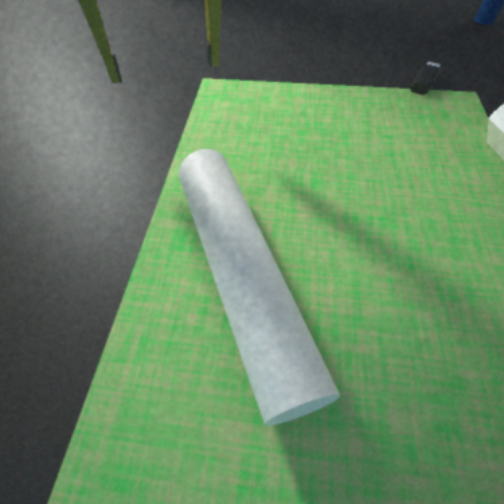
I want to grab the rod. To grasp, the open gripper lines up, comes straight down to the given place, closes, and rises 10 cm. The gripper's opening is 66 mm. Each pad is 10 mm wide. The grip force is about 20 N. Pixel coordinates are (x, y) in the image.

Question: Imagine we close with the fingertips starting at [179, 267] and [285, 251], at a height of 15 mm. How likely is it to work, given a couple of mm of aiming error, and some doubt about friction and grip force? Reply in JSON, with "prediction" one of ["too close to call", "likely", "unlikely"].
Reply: {"prediction": "likely"}
